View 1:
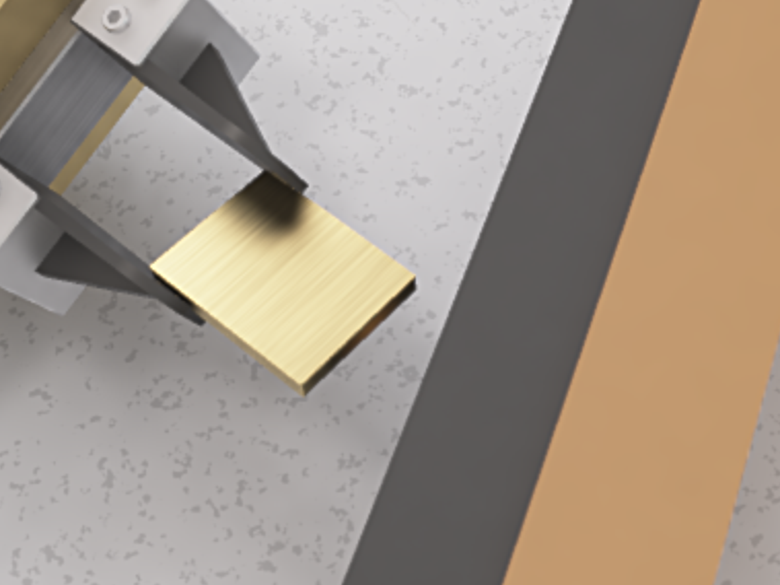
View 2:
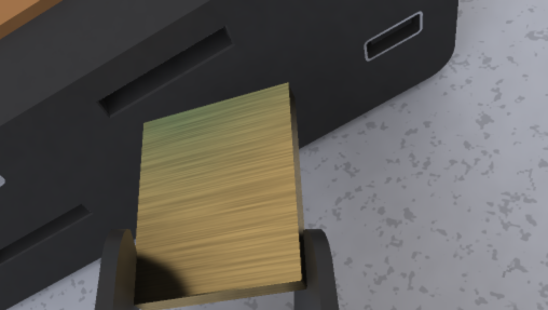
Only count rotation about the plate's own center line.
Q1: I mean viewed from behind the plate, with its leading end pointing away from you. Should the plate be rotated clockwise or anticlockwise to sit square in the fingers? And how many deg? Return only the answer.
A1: clockwise, 22.8 deg
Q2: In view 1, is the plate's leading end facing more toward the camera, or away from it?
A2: toward
